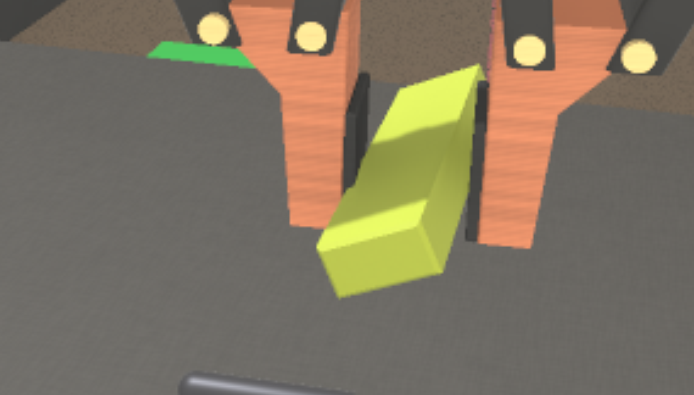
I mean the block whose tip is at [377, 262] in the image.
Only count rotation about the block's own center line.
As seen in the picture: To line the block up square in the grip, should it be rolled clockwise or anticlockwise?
clockwise
